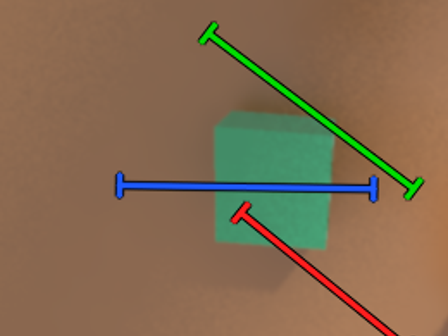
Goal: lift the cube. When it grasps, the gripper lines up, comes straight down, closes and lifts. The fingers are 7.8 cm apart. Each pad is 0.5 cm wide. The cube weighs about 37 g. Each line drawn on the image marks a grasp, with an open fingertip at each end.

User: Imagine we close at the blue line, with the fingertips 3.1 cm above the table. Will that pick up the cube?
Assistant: Yes
